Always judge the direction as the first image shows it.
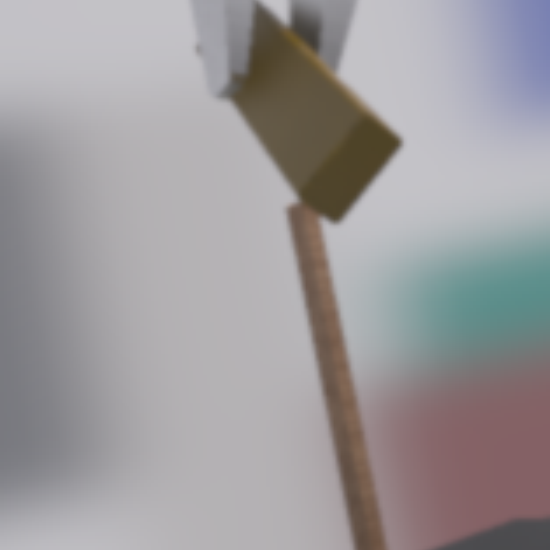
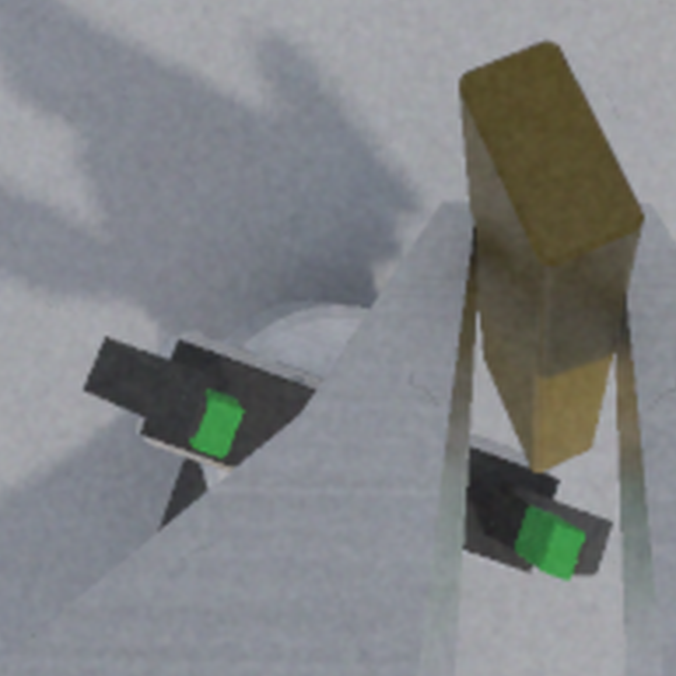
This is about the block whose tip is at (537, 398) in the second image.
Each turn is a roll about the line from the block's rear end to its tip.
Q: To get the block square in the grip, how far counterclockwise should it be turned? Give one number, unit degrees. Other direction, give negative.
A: 25.2
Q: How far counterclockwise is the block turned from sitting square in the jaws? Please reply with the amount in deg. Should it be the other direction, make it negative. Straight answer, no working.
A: -25.2
